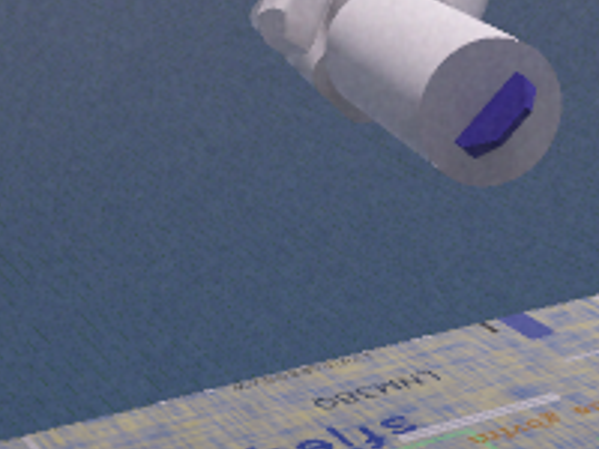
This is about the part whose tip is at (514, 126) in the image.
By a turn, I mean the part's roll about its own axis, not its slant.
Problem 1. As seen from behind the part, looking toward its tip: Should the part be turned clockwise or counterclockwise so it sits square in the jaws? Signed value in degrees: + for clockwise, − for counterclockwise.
13

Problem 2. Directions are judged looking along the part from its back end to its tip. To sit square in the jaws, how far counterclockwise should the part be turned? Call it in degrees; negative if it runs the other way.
-13

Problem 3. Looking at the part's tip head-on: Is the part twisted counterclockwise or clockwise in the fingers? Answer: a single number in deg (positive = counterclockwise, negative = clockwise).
-13

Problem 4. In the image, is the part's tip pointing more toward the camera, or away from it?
toward
